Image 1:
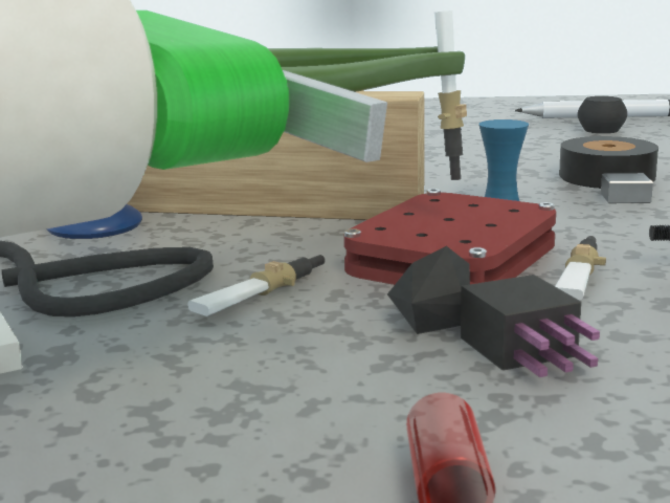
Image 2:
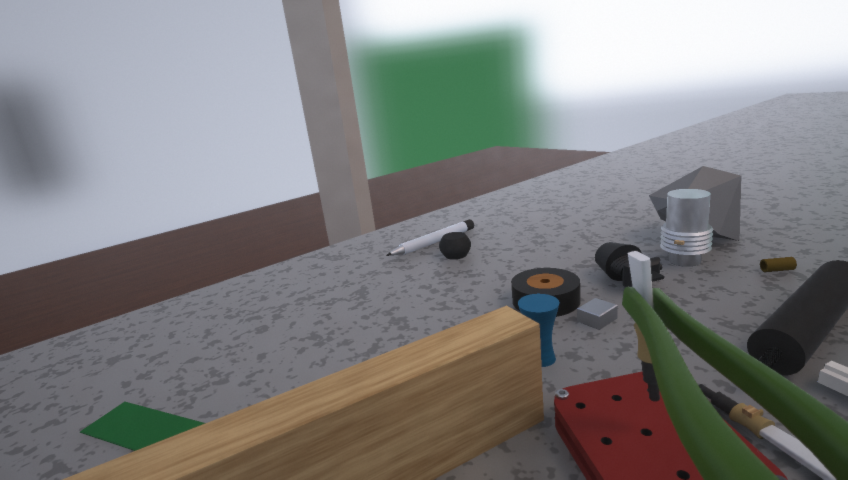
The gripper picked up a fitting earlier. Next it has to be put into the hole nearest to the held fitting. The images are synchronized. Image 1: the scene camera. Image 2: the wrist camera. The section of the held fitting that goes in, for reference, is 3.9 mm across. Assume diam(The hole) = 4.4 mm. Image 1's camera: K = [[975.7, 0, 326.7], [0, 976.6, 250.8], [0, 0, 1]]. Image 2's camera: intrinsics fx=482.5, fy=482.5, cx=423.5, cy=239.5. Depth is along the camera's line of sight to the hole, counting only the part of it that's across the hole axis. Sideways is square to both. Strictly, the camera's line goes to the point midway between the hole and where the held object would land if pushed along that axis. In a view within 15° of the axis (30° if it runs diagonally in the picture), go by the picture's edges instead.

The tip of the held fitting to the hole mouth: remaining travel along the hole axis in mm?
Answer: 16.0 mm
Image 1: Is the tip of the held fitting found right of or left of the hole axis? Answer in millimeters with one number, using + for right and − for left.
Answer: 2.4
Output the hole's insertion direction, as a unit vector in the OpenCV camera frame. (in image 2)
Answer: [0.12, 0.94, 0.32]
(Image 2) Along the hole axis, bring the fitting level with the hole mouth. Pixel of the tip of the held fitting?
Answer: (653, 431)
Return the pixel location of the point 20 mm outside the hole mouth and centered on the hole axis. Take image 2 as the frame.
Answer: (647, 390)
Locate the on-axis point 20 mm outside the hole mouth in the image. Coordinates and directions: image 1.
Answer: (449, 168)
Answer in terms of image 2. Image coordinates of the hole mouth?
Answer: (646, 432)
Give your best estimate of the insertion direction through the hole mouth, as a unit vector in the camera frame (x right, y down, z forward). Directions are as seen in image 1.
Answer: [0.03, 0.95, 0.31]
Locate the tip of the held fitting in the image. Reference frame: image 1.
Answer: (456, 179)
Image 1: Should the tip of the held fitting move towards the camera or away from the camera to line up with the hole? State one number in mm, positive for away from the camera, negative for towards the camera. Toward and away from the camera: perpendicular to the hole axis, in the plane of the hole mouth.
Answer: 1.5
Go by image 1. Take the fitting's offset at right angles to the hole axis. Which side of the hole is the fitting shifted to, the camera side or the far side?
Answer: The camera side, 1.5 mm.
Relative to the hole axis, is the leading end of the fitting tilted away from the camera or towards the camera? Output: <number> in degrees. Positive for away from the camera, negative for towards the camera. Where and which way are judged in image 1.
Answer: -5
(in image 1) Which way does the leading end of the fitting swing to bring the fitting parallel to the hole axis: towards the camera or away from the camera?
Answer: away
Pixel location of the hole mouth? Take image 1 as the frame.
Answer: (448, 219)
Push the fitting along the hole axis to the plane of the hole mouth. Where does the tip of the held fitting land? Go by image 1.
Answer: (455, 220)
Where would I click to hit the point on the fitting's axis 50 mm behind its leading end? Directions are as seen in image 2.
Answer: (641, 284)
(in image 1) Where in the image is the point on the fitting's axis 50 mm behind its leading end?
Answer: (445, 43)
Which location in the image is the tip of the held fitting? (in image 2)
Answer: (654, 398)
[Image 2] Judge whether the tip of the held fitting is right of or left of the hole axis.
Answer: right
